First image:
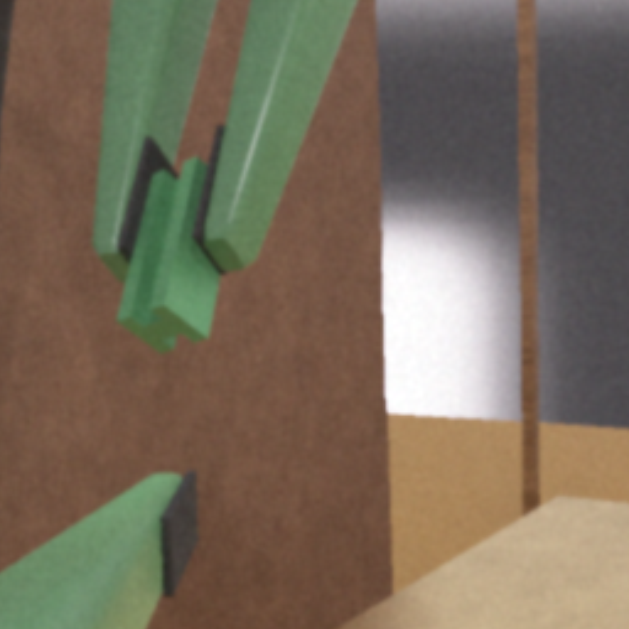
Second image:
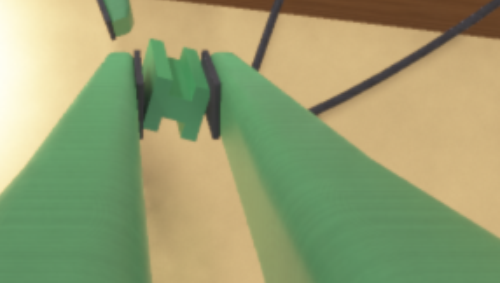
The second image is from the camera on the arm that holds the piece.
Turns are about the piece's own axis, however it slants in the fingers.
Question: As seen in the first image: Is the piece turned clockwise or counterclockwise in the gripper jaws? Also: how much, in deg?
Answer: counterclockwise, 15°
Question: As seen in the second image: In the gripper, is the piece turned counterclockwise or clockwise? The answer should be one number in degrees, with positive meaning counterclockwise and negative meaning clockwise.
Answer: -15
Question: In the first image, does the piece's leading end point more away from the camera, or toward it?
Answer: toward
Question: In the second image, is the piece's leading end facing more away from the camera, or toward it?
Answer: away
